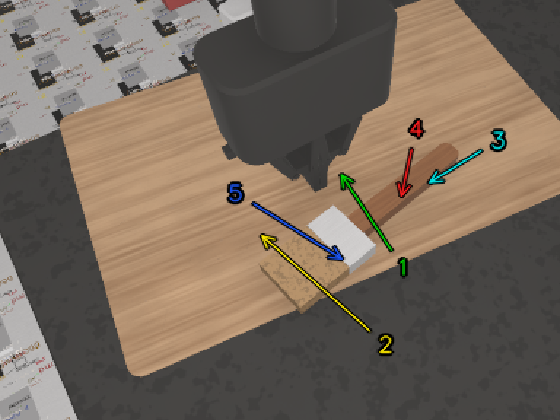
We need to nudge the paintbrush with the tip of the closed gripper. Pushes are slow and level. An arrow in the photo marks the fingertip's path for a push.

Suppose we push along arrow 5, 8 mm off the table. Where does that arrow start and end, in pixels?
From (253, 203) to (341, 258)

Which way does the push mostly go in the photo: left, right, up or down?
right

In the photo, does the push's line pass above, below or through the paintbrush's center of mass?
Below it

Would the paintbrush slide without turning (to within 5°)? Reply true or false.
false
